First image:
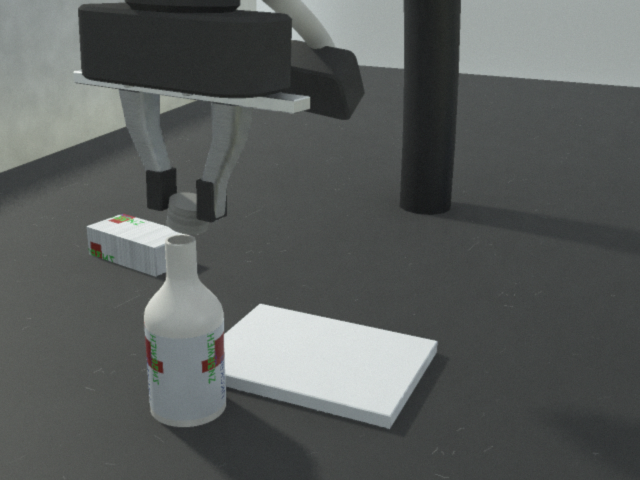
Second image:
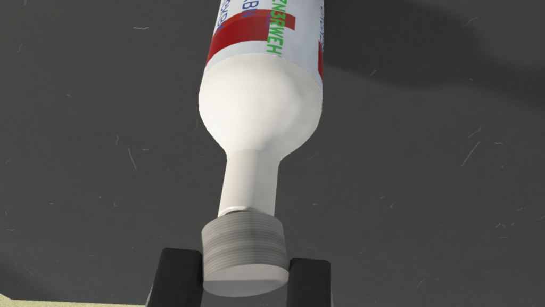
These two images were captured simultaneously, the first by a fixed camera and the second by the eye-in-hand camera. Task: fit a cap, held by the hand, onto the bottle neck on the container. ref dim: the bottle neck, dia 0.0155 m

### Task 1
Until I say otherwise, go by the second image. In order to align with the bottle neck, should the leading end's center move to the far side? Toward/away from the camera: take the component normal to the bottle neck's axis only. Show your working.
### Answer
The second image: leading end at (242, 230), bottle neck at (245, 221)
The first image: leading end at (187, 225), bottle neck at (180, 239)
Let g be the gap along the axis, d the offset away from the second image's camera, and s the offset to the right in the second image
s ≈ -0.5 mm
In the second image it looks 2.6 mm out along the axis: 0.89 g + 0.45 d = 2.6
In the first image it looks 7.1 mm out along the axis: 0.93 g - 0.25 d - 0.26 s = 7.1
Solving: g = 5.9 mm, d = -5.9 mm
Final answer: yes

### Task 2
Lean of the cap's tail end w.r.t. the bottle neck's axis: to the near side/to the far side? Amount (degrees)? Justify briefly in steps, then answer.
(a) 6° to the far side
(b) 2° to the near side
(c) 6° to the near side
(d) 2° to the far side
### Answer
Leading end at (242, 230)
10 mm back along its center line: (245, 267)
If it were straight, that would be at (237, 268)
The difference has a component of 0.4 px to the near side
At about 1.5 px/mm, that's 0.4 / 1.5 = 0.3 mm
Its tail end leans asin(0.3 / 10) = 2° that way, so its leading end points to the far side
Final answer: b

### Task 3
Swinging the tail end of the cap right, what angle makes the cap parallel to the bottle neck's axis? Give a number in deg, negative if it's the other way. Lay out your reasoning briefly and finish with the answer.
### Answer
Leading end at (242, 230)
10 mm back along its center line: (245, 267)
If it were straight, that would be at (237, 268)
The difference has a component of 8.1 px right
At about 4.07 px/mm, that's 8.1 / 4.07 = 2.0 mm
Its tail end leans asin(2.0 / 10) = 12° that way, so its leading end points left
Final answer: -12

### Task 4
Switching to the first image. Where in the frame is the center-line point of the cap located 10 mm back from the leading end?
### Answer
(189, 207)

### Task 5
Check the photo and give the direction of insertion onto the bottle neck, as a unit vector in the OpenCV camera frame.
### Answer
[-0.02, 0.93, 0.36]

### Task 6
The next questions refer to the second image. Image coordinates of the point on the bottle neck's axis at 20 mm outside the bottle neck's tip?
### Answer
(236, 292)

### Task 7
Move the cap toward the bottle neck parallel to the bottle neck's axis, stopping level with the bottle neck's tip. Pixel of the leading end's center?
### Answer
(244, 210)

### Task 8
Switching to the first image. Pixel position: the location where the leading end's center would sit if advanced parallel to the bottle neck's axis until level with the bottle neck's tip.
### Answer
(187, 236)

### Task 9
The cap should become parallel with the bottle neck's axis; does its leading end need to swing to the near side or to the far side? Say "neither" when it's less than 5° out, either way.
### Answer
near side
